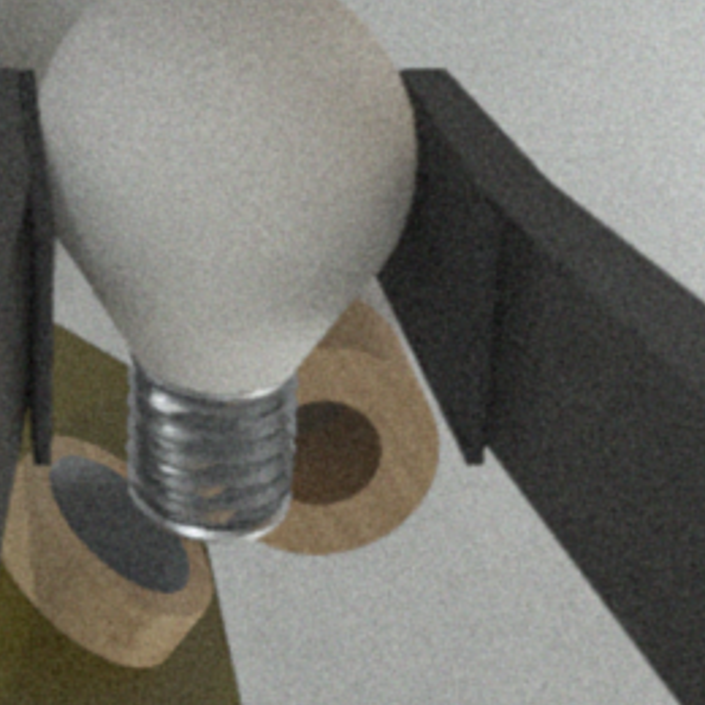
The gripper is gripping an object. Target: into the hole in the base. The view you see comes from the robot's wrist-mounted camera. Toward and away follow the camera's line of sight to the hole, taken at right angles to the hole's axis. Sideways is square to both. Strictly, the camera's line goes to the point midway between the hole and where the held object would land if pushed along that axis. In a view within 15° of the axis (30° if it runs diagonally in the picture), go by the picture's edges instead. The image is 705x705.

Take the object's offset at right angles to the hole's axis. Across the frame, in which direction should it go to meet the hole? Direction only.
left

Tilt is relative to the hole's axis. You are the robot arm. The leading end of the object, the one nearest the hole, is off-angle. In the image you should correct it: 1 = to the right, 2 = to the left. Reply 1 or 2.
2

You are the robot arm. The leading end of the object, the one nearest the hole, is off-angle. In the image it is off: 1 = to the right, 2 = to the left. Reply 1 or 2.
1
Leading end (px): x=208, y=494
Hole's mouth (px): x=119, y=522
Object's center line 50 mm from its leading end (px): x=225, y=33
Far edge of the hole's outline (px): x=144, y=492
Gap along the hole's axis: 8.1 mm
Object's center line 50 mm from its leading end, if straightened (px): x=505, y=114
